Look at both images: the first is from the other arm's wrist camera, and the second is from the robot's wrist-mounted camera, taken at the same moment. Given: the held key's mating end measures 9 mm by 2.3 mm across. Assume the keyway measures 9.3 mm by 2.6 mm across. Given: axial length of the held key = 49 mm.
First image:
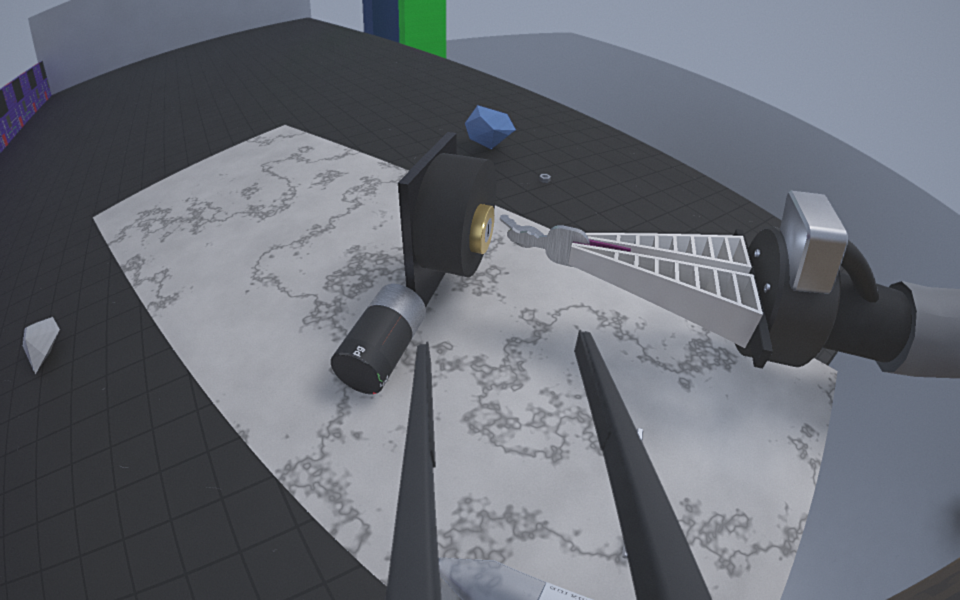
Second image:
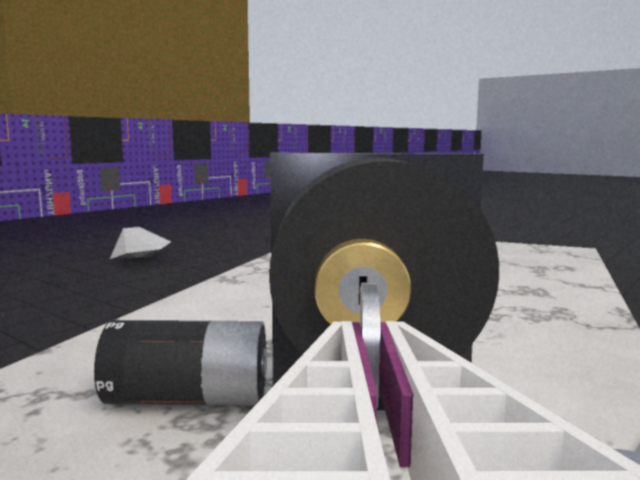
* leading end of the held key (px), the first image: (507, 233)
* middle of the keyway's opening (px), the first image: (488, 230)
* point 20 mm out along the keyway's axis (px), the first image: (520, 236)
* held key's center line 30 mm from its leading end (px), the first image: (556, 244)
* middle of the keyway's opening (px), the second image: (363, 290)
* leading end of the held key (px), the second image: (364, 298)
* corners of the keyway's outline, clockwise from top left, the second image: (359, 275), (367, 275), (366, 304), (358, 304)
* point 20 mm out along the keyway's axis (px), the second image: (369, 310)
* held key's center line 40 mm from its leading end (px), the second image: (369, 349)
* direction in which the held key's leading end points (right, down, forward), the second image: [0.05, -0.16, 0.99]
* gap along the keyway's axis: 12 mm
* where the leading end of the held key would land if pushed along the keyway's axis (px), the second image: (360, 287)
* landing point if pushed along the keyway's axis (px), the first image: (488, 229)

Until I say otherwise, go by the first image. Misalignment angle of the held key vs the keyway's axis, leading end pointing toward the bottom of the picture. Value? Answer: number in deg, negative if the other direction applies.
-1

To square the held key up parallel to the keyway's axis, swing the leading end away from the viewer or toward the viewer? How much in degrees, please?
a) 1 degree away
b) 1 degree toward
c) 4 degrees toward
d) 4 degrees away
c

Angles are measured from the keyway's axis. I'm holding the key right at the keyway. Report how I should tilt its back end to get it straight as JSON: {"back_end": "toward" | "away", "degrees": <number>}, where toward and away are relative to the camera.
{"back_end": "away", "degrees": 4}

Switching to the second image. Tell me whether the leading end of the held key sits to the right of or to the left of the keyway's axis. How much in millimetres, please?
0 mm

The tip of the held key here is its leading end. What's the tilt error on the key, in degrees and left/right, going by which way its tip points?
3° right

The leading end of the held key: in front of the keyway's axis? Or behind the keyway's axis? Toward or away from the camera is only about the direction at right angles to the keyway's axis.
in front
